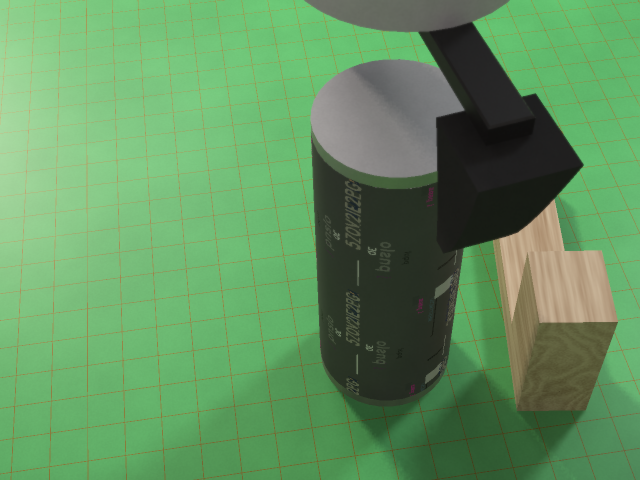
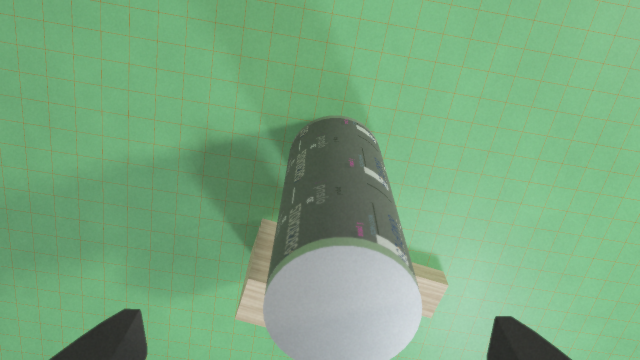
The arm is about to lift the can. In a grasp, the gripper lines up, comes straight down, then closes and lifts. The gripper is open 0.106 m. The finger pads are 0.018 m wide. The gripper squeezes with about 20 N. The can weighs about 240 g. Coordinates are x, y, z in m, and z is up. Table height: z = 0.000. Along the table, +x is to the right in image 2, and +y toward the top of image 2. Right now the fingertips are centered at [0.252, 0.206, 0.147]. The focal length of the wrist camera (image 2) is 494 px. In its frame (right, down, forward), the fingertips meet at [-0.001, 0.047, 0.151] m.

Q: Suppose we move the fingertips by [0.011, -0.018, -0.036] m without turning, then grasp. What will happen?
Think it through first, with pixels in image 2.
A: Open fingertips: [209, 302] and [483, 307]
Their height above the table: 0.111 m
Way in: clear.
The fingers overlap it by 0.023 m from their tips.
Width at the pads: 0.051 m
Once gripped, the pads press on it about 10° from head-on.
Weight: about 240 g
Center of mass: [337, 215], 0.015 m horizontally from the middle of where it's gripped
The pads can hold that.
Answer: It's held firmly, and lifts cleanly.

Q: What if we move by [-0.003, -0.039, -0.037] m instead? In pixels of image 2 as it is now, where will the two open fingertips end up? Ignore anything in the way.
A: [180, 341] and [441, 346]
